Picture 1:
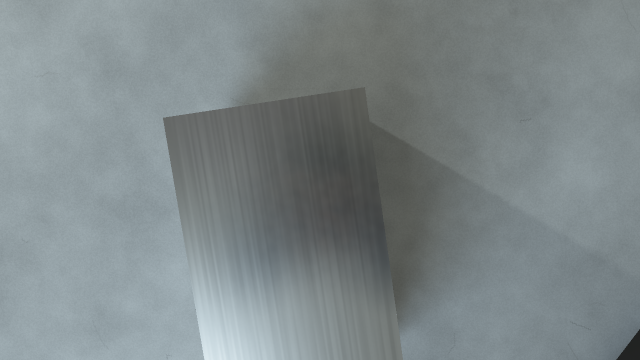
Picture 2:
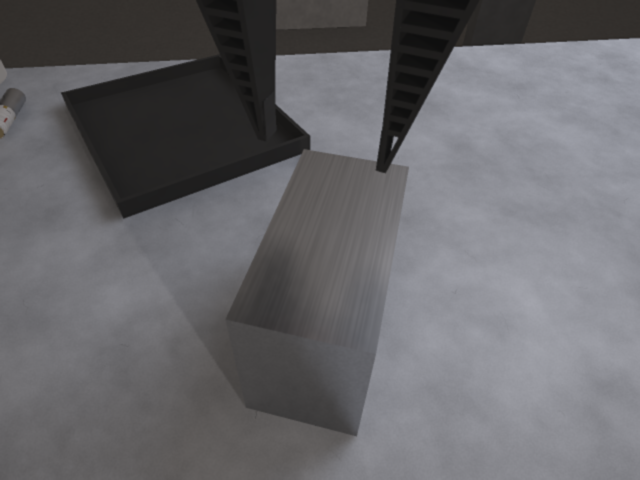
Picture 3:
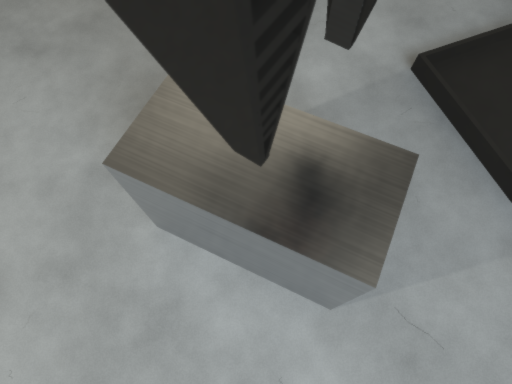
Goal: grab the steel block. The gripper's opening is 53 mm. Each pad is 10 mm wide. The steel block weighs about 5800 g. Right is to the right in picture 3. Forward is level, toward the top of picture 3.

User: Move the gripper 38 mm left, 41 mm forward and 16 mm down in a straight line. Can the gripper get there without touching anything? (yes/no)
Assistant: yes
